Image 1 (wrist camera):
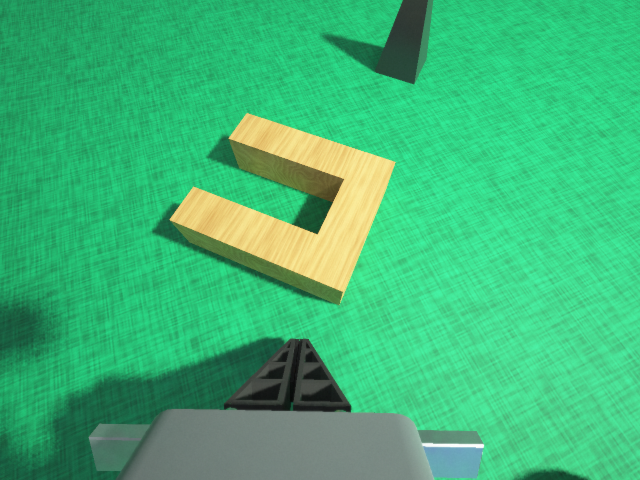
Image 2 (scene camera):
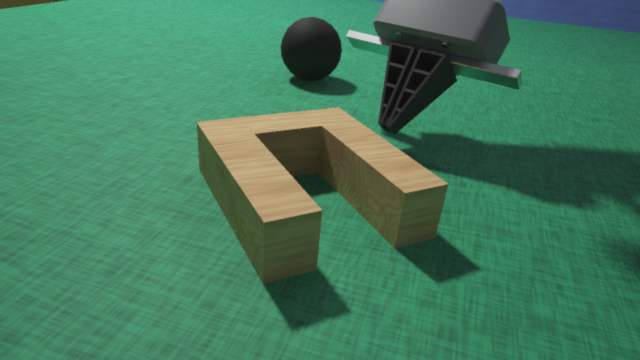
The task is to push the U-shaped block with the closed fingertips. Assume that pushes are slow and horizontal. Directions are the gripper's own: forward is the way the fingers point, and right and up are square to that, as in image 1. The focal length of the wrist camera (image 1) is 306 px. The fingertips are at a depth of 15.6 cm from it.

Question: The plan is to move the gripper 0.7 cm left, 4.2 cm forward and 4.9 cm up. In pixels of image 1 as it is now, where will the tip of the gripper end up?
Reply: (292, 234)

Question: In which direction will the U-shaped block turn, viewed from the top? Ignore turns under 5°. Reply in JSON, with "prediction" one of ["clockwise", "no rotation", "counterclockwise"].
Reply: {"prediction": "no rotation"}
